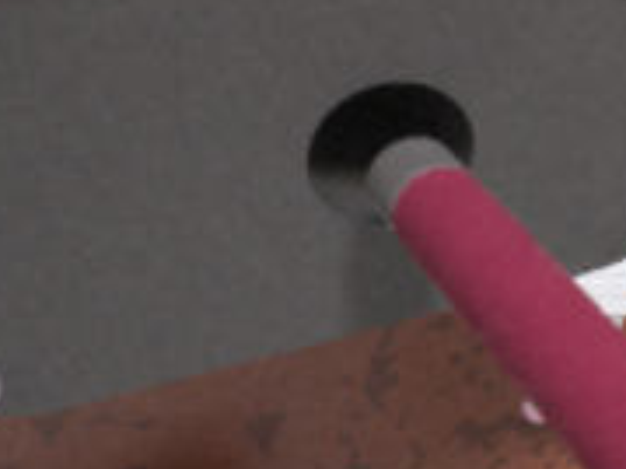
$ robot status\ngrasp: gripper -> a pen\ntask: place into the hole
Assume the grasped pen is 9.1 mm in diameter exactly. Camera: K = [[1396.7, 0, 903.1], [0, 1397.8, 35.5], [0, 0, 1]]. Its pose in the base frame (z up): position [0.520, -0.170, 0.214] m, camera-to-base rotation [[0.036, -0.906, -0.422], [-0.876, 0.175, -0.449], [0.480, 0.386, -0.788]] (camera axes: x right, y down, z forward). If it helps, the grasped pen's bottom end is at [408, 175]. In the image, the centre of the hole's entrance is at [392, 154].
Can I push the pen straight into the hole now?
Not yet. Tilt the pen's back end 8° to the left, pivoting on its leading end. Then slide it straight in.
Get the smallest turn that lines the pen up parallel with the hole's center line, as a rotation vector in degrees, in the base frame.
[-8, -3, 0]
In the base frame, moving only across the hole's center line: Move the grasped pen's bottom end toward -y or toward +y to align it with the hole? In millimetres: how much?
0.6 mm +y
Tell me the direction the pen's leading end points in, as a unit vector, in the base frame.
[-0.06, 0.14, -0.99]
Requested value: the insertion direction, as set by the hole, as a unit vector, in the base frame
[0.00, 0.00, -1.00]
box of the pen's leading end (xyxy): [373, 143, 442, 207]
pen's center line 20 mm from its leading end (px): [480, 257]
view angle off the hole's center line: 29°
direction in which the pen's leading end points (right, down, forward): [-0.60, -0.30, 0.74]
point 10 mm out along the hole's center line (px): [412, 199]
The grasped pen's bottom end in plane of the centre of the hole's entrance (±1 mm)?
no
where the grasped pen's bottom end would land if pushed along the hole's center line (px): [398, 153]
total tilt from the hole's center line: 9°
